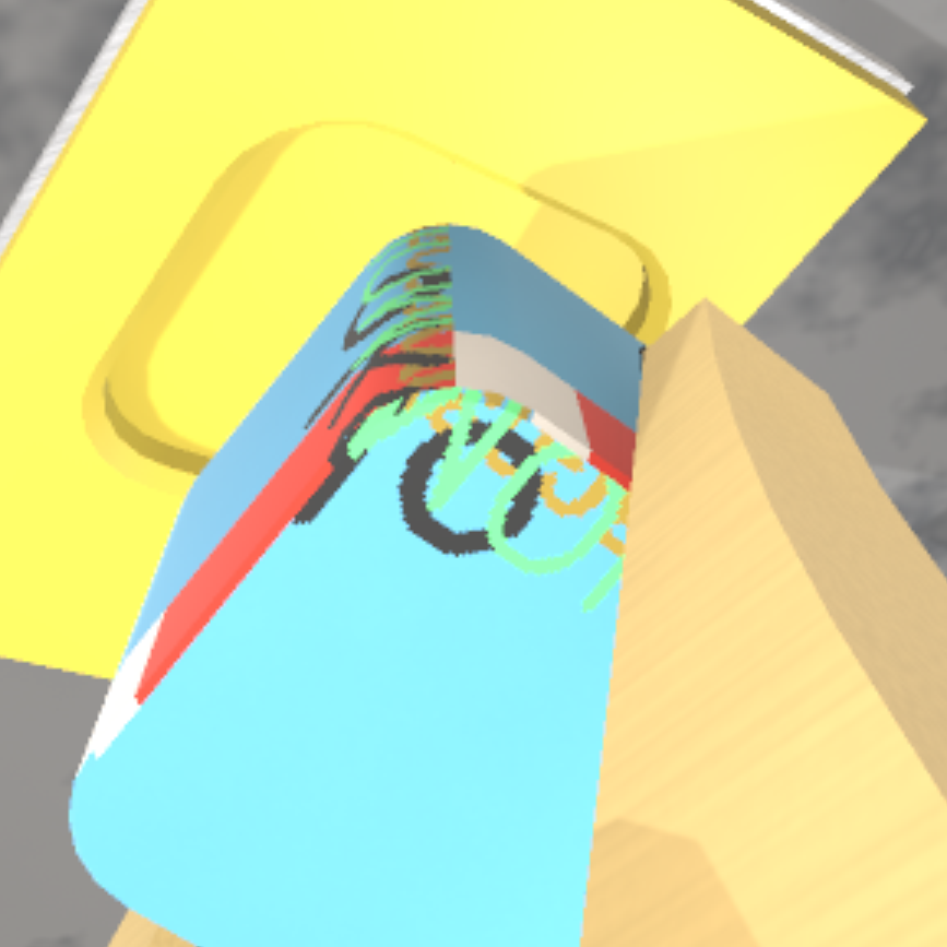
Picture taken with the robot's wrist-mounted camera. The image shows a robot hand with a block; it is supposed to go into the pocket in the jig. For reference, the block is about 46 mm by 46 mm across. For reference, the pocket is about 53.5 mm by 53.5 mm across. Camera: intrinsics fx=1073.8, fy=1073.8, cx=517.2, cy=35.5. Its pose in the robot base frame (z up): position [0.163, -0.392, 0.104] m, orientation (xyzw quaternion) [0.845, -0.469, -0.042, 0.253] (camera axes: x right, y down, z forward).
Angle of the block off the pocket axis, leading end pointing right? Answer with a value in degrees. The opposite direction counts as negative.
4
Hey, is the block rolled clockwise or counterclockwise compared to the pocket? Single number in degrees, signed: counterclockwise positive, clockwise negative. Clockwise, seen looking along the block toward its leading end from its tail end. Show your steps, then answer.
Across its leading end, its midline runs from (287, 371) to (641, 611)
Matched to the pocket, that would run from (273, 391) to (656, 592)
So it's rolled about 6° clockwise
So: -6
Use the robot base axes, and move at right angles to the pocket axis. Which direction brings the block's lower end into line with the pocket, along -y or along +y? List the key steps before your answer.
Move right ≈ -7.5 mm, along [0.60, -0.80, 0.00]
Move farther from the camera ≈ 1.3 mm, along [-0.80, -0.60, 0.00]
y: -7.5 × -0.8 + 1.3 × -0.6 = 5.2 mm
So: +y
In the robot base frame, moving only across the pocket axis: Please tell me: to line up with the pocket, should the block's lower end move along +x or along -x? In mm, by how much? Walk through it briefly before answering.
Move right ≈ -7.5 mm, along [0.60, -0.80, 0.00]
Move farther from the camera ≈ 1.3 mm, along [-0.80, -0.60, 0.00]
x: -7.5 × 0.6 + 1.3 × -0.8 = -5.5 mm
So: 5.5 mm -x
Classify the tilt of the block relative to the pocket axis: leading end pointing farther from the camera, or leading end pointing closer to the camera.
Farther
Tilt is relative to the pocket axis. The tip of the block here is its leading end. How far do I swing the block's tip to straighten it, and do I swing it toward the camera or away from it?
19°, toward the camera
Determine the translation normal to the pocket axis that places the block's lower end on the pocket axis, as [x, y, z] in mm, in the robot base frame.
[-5.5, 5.2, 0.0]
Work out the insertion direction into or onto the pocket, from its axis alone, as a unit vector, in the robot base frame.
[0.00, 0.00, -1.00]
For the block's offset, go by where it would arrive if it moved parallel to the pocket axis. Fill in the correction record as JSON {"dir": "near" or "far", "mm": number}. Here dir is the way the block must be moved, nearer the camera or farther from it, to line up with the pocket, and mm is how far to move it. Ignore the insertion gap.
{"dir": "far", "mm": 1.3}
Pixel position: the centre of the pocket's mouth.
(385, 365)
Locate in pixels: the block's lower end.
(470, 495)
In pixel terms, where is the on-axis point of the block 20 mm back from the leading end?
(479, 639)
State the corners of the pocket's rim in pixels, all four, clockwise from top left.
(292, 97), (697, 283), (453, 563), (61, 450)
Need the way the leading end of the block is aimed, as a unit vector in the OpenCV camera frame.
[-0.08, -0.17, 0.98]
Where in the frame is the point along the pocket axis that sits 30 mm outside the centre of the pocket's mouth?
(404, 604)
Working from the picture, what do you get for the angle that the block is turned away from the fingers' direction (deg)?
13
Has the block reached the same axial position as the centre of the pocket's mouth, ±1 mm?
No
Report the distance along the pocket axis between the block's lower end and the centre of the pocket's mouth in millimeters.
20.6 mm
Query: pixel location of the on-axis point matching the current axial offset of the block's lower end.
(397, 516)
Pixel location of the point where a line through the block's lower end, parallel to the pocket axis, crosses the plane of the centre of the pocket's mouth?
(448, 347)
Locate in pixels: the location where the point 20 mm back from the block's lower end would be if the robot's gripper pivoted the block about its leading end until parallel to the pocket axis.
(501, 695)
